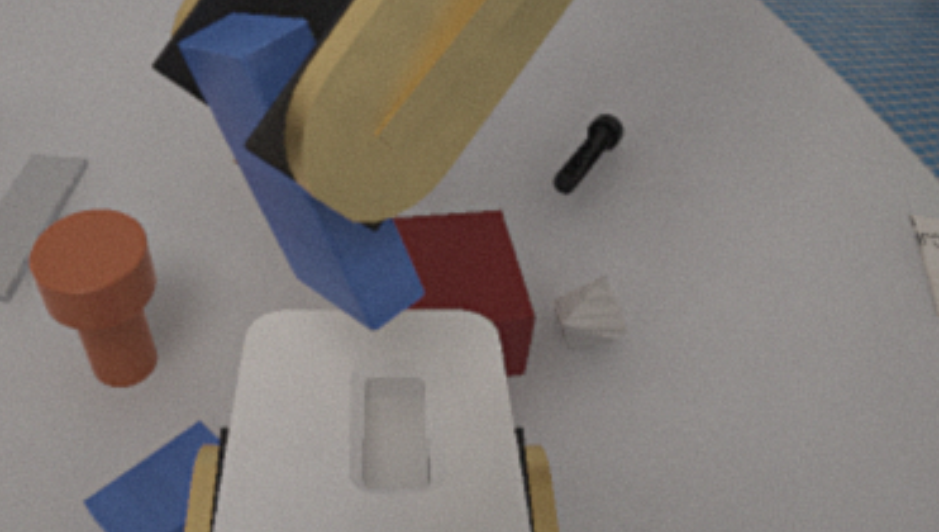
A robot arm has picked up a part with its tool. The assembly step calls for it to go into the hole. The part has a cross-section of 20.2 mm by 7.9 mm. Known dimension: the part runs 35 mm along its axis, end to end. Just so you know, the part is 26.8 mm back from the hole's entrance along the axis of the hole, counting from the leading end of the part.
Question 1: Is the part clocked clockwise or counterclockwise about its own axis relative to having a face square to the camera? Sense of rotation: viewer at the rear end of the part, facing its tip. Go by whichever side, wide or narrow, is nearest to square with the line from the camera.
Counterclockwise
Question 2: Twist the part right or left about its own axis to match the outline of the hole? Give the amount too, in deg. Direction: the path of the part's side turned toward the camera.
Left, 35 degrees
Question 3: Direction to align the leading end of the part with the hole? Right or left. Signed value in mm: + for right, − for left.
5.4
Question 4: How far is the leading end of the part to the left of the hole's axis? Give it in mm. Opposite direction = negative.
5.4
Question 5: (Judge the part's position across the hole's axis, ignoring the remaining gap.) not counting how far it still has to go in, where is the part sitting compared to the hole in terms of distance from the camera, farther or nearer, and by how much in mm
nearer, 0.7 mm
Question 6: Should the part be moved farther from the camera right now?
Yes
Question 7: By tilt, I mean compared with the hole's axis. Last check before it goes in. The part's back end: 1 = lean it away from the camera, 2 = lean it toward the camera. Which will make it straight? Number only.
2
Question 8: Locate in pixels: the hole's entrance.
(396, 421)
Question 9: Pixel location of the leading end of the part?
(356, 285)
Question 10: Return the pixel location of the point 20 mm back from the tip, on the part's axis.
(290, 148)
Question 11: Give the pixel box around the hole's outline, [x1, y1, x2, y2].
[363, 368, 432, 481]
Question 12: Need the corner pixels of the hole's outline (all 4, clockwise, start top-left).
(364, 368), (424, 368), (432, 480), (363, 481)
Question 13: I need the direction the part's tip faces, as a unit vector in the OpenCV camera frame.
[0.36, 0.85, 0.39]
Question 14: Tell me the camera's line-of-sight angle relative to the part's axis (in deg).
58 degrees
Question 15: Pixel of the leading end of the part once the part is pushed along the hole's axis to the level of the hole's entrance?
(358, 425)
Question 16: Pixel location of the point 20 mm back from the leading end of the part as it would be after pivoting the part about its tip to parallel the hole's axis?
(354, 144)
